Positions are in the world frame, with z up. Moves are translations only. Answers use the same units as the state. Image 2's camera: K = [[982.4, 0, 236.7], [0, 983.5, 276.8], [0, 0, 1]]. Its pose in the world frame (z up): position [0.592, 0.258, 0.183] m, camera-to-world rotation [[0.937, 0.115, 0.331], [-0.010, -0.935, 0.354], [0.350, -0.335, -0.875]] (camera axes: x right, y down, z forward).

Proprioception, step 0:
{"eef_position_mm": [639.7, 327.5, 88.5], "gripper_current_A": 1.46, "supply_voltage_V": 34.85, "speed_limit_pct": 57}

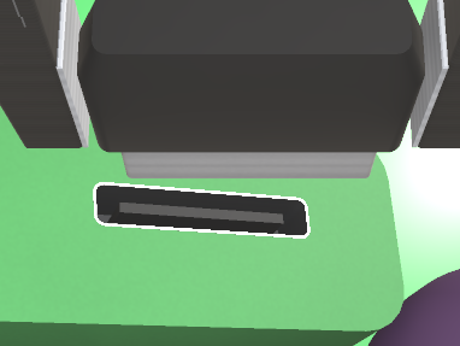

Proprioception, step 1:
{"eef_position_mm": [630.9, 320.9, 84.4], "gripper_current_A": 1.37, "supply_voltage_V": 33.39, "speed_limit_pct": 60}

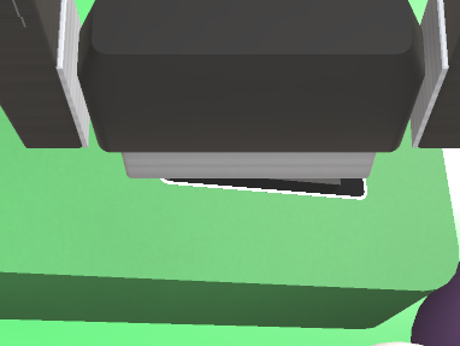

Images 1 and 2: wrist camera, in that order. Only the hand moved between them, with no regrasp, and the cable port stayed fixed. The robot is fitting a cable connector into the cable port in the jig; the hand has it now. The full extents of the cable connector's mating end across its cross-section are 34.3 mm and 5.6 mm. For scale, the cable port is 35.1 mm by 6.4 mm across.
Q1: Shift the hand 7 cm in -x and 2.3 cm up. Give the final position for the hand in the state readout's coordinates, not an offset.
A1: [560.9, 320.9, 107.4]
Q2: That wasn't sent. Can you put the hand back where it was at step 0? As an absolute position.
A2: [639.7, 327.5, 88.5]
